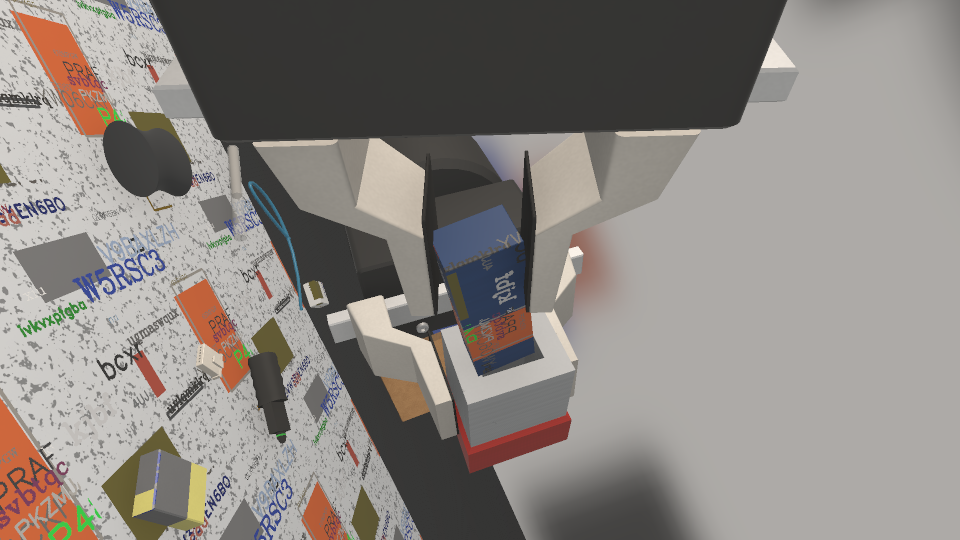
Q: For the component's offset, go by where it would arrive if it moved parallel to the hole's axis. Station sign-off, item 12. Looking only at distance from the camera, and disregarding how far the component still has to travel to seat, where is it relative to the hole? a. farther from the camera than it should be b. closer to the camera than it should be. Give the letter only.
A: b

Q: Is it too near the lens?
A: Yes

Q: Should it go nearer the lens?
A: No

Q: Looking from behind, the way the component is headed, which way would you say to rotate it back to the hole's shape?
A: Clockwise.

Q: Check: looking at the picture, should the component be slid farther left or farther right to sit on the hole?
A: Farther right

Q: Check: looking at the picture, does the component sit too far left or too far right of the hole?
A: Too far left

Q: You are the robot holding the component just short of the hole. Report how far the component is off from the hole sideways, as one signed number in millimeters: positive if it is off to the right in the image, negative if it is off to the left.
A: -2.1 mm

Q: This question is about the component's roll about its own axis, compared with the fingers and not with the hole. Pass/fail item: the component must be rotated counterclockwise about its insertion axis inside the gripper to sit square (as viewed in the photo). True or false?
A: False

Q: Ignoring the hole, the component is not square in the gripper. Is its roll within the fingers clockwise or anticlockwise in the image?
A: Anticlockwise

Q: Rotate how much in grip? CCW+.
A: -20°

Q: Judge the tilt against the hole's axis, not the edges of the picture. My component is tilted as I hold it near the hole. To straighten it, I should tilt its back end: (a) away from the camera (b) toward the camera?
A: a

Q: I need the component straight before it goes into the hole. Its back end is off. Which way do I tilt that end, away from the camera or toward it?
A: Away from the camera.

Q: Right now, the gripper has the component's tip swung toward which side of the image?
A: Right
